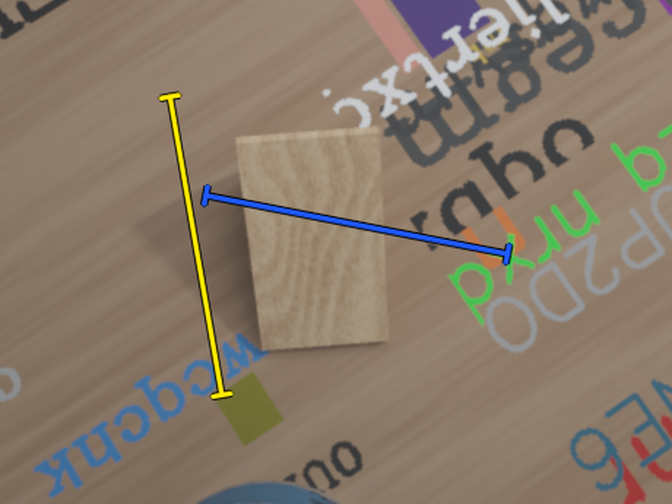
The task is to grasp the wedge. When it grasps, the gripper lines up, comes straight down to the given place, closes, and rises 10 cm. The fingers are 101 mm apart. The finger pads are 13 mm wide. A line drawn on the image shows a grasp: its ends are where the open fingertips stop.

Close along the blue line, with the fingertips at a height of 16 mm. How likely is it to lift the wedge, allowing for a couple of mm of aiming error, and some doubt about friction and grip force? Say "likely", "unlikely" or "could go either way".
likely
